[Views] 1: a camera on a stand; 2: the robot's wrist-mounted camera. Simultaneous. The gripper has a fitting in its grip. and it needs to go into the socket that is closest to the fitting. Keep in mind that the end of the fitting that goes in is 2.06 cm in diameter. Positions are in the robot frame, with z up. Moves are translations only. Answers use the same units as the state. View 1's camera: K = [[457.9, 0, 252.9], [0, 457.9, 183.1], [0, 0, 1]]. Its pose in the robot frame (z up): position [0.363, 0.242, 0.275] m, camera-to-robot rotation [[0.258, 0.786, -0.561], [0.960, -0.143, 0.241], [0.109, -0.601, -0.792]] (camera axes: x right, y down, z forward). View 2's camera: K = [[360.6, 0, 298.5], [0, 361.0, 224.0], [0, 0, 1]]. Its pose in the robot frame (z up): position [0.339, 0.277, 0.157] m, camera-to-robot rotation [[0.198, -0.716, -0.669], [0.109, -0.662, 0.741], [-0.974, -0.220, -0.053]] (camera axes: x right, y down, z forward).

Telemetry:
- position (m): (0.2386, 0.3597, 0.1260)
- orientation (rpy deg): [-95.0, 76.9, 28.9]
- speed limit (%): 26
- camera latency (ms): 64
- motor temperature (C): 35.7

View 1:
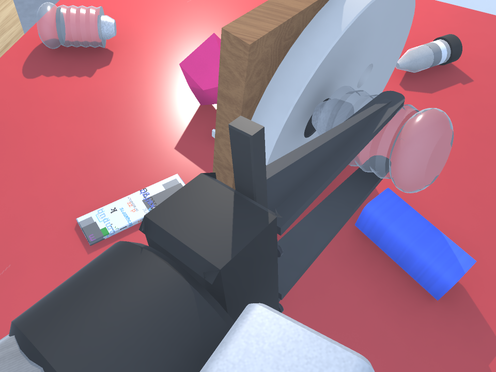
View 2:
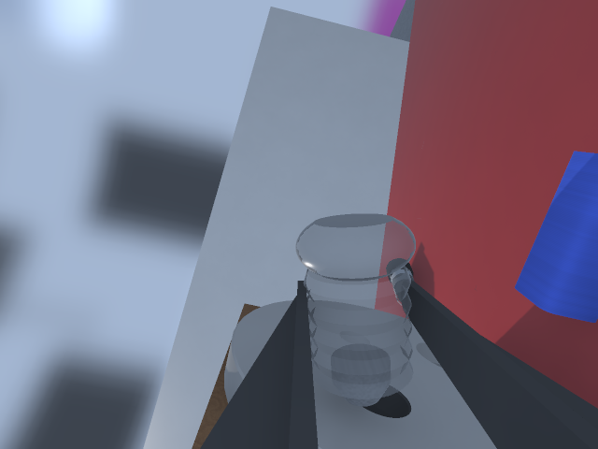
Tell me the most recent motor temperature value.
35.7 C
